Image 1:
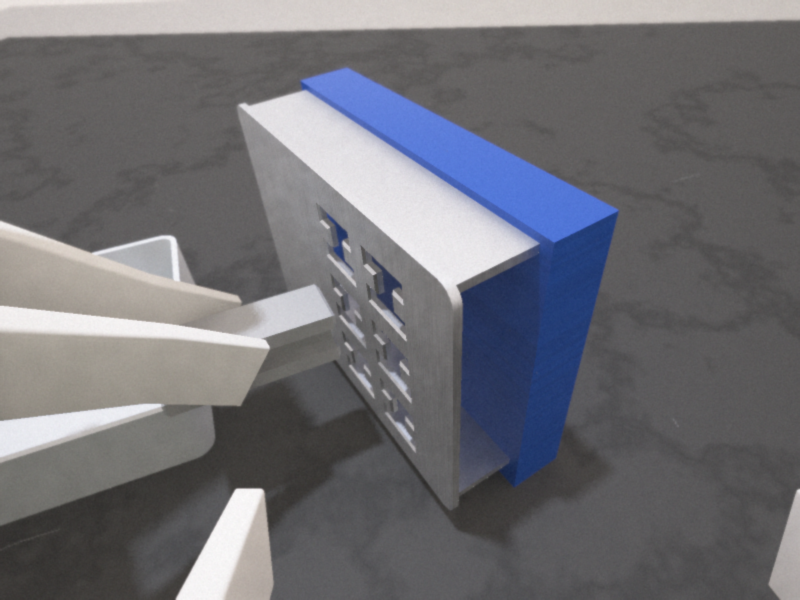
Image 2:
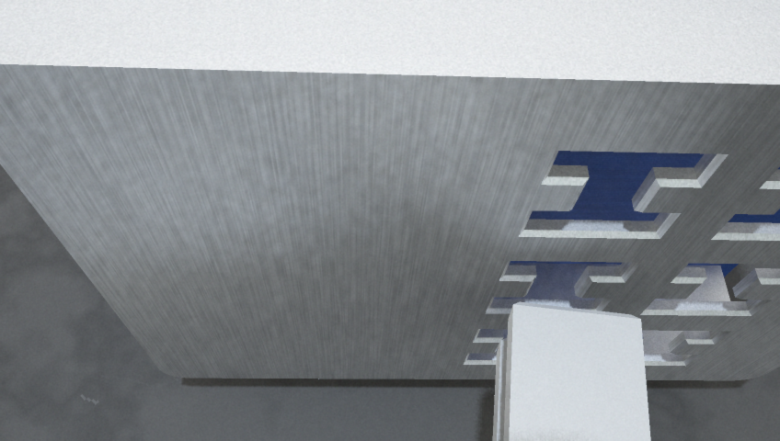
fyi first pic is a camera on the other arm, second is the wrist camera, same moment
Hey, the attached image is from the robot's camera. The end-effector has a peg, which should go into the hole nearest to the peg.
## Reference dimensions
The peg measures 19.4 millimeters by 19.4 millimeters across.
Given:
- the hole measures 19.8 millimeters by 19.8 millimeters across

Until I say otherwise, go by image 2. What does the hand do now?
Tilt the peg's tail end 7° right and 5° away from the camera, pivoting on its leading end. Roll it 3° clockwise, as seen from its tail end. Then slide it straight in.
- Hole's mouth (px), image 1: [348, 311]
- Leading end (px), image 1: [329, 320]
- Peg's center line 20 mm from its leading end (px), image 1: [274, 338]
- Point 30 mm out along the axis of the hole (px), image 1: [269, 348]
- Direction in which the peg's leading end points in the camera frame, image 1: [0.91, -0.29, 0.30]
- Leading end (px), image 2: [563, 330]
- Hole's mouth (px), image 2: [557, 289]
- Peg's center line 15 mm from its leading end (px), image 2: [564, 419]
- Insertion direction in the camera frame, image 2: [-0.01, -0.86, 0.50]
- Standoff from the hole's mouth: 7 mm
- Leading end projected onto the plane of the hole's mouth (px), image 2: [557, 290]
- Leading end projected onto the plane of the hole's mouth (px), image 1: [348, 311]
